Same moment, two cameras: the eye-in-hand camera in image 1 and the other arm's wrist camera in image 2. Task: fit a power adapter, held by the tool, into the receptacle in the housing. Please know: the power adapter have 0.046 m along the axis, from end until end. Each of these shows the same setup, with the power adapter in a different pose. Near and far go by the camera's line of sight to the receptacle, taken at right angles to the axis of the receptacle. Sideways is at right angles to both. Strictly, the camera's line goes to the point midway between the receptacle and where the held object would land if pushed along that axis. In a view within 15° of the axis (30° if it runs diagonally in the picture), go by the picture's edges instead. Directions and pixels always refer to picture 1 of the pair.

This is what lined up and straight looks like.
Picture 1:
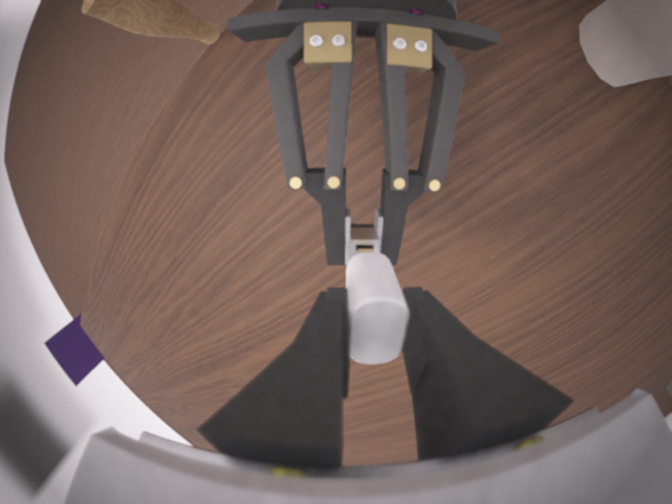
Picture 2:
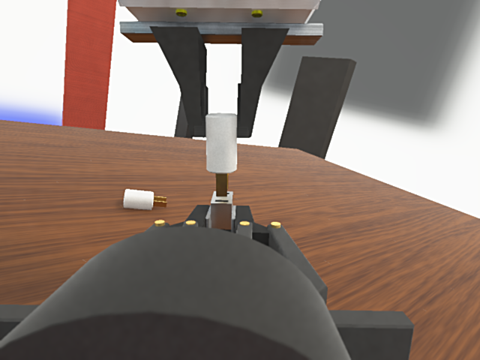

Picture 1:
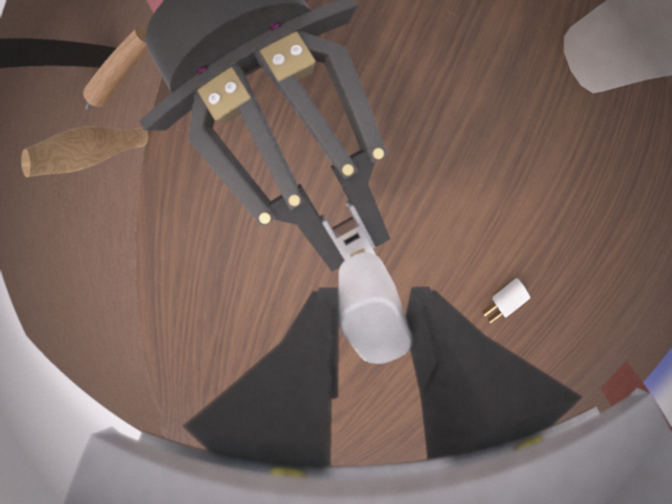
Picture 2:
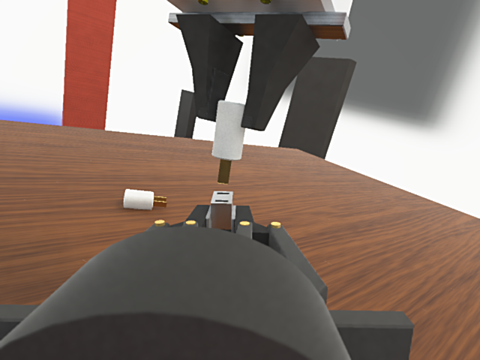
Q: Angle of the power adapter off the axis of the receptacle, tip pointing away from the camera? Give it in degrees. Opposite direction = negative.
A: -2

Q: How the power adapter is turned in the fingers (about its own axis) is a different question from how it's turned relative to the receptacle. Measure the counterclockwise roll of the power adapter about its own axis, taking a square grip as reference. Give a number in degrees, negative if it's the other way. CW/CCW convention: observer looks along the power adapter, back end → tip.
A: 30

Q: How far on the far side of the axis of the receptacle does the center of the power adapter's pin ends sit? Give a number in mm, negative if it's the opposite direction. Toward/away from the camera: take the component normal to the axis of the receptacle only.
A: 3.1

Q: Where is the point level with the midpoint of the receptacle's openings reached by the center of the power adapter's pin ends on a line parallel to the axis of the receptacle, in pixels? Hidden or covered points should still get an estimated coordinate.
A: [360, 256]

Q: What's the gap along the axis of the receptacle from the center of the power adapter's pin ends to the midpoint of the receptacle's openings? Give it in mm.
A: 9.4 mm

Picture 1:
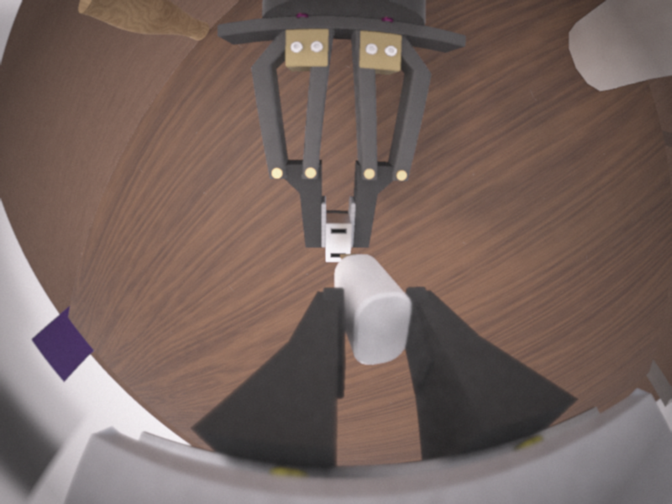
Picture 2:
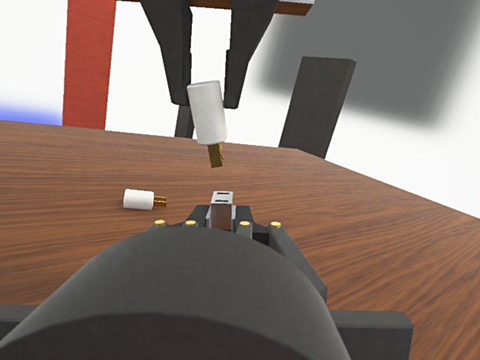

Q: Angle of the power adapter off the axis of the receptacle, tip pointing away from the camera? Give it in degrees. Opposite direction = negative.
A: 4

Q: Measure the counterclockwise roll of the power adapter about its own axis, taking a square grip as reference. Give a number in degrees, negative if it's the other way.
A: 1

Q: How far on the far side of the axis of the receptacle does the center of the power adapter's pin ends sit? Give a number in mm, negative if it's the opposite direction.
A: 3.6

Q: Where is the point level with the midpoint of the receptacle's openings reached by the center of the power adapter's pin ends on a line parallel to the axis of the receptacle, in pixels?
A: [344, 249]

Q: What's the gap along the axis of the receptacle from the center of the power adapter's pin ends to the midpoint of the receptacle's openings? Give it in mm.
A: 19.5 mm
